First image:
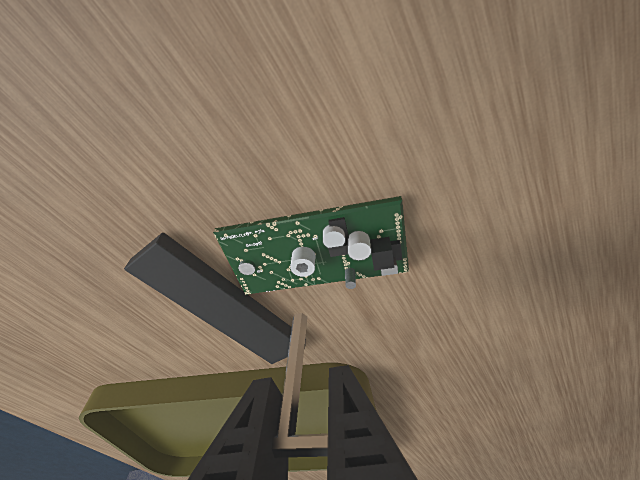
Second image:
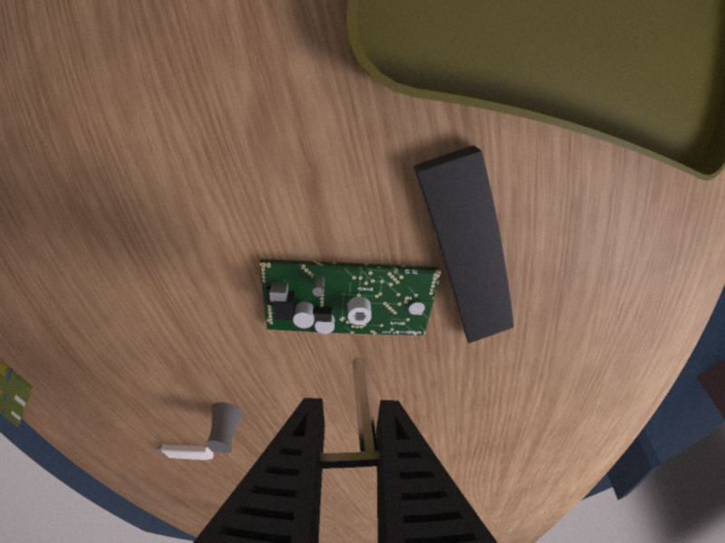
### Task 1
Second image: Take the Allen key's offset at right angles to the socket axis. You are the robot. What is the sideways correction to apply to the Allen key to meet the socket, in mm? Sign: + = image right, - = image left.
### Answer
+1 mm

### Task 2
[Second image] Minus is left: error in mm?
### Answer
-1 mm

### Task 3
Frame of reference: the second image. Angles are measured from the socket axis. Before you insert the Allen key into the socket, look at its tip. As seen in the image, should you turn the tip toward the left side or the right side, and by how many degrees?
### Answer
The right side, 3 degrees

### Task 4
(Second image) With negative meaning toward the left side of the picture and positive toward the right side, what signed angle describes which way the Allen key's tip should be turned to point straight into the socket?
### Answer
+3°

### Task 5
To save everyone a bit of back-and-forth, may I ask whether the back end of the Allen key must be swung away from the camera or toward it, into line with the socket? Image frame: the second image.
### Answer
Away
